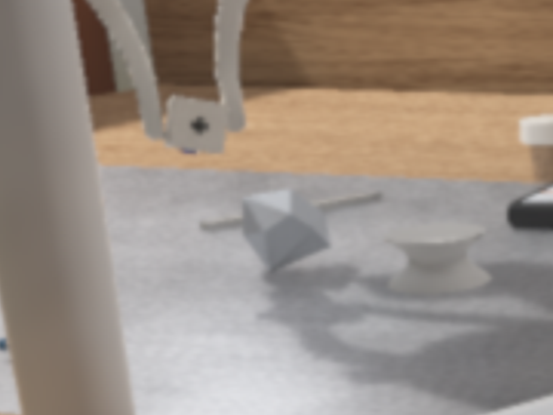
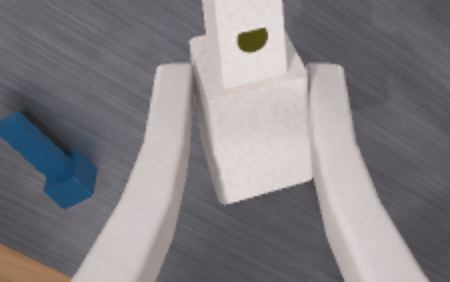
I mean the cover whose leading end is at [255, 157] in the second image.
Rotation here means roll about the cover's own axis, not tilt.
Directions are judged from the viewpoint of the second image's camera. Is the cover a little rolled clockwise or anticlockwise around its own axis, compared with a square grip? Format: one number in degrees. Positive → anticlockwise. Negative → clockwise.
15
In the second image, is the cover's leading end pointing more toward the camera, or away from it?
away
